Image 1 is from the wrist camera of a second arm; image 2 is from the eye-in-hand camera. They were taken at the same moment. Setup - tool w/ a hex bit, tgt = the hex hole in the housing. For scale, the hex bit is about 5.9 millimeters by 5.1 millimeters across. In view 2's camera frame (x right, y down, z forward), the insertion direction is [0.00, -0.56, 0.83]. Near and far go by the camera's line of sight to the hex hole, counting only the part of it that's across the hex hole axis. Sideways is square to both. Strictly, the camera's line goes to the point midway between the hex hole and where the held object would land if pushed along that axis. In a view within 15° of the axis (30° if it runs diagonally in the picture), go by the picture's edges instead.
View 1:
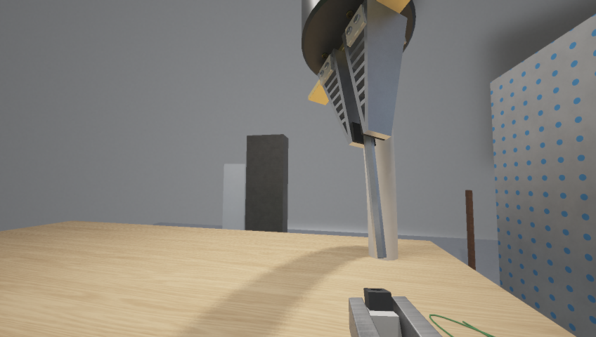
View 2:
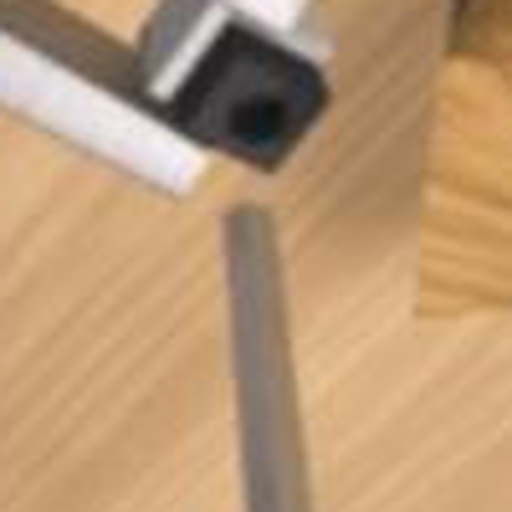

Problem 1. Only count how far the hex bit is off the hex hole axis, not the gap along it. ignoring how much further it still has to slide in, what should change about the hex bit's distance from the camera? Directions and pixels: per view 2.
make it closer
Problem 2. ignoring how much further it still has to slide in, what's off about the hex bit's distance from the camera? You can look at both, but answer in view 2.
it's too far
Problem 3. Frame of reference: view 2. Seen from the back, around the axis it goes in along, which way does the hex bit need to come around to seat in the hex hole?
Clockwise
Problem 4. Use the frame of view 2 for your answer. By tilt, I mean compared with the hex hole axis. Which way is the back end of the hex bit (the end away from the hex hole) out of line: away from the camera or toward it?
Toward it
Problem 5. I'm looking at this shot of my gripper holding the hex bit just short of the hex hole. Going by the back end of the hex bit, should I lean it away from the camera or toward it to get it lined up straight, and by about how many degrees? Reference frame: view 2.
Away from the camera, 6.8°
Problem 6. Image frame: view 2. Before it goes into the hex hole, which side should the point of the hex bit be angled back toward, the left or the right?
It should be angled back toward the left.
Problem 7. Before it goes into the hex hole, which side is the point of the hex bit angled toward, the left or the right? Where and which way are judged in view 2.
It's angled toward the right.
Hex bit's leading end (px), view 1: (380, 257)
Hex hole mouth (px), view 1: (376, 289)
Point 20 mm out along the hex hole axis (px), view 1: (371, 247)
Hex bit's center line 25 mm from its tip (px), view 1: (375, 210)
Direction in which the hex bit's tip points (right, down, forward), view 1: [0.01, 0.97, -0.25]
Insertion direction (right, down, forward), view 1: [-0.01, 0.92, -0.39]
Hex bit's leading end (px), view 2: (249, 223)
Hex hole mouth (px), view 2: (256, 118)
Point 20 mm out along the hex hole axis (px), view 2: (293, 227)
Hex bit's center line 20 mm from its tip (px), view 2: (261, 334)
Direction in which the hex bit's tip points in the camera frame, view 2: [0.13, -0.49, 0.86]
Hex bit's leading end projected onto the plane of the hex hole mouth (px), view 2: (224, 141)
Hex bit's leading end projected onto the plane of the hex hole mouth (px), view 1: (385, 290)
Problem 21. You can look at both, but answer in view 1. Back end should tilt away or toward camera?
away
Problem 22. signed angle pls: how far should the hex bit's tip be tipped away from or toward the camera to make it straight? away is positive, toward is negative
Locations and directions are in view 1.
-8.4°
